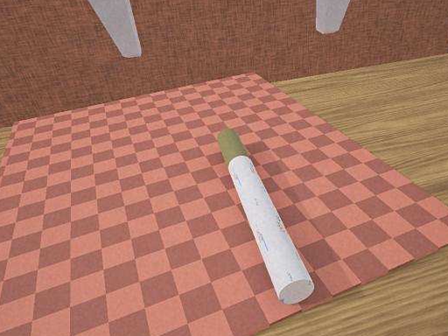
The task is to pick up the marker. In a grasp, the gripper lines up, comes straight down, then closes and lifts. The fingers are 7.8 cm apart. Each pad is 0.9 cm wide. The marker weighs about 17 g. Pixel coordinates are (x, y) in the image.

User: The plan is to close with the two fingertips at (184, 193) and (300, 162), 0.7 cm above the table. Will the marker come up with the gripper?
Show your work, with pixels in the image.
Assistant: Way in: clear.
The fingers overlap it by 0.9 cm from their tips.
Width at the pads: 1.6 cm
Once gripped, the pads press on it head-on.
Weight: about 17 g
Center of mass: (252, 193), 1.9 cm horizontally from the middle of where it's gripped
The pads can hold that.
Answer: Yes.
